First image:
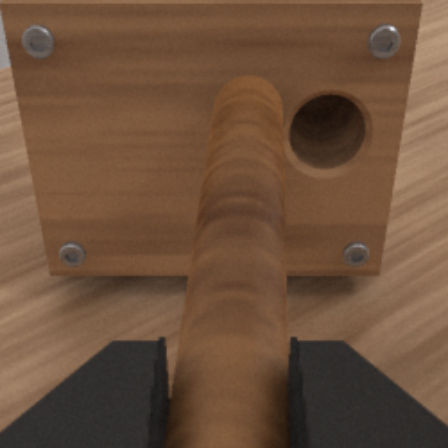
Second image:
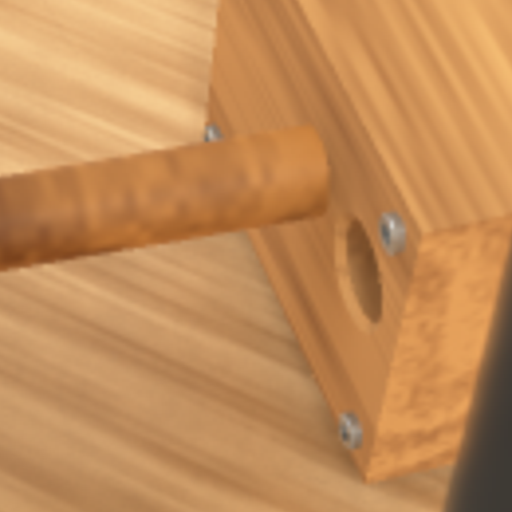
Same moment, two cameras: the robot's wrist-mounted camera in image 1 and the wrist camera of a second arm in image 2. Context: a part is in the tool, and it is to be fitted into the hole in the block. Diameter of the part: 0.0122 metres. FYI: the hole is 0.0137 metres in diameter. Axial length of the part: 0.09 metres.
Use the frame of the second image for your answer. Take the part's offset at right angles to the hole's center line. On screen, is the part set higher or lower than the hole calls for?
higher

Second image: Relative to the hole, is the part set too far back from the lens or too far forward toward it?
Too far back from the lens, 5.4 mm.

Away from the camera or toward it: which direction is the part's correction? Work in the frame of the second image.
Toward the camera.

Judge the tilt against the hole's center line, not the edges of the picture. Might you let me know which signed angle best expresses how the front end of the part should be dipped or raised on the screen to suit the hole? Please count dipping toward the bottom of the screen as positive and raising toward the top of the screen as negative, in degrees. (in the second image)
-2.7°

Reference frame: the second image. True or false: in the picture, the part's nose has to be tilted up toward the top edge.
True

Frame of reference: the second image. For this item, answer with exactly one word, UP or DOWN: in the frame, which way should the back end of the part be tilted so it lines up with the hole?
DOWN
